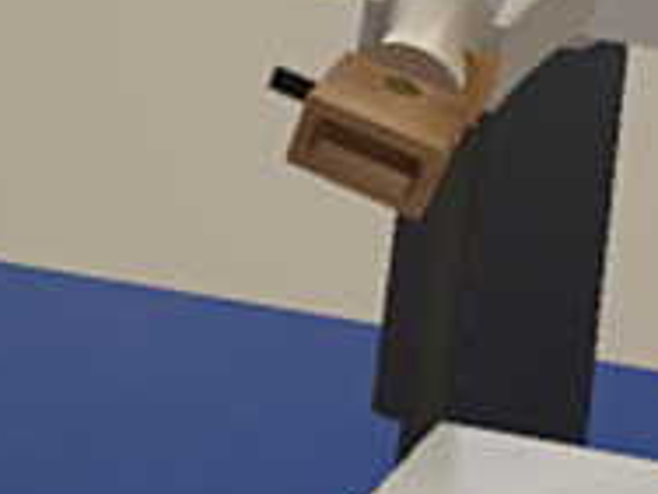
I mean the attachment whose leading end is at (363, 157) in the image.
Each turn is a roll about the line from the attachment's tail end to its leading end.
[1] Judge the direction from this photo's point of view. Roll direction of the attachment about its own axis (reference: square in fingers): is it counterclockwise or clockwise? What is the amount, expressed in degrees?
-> clockwise, 11.7°
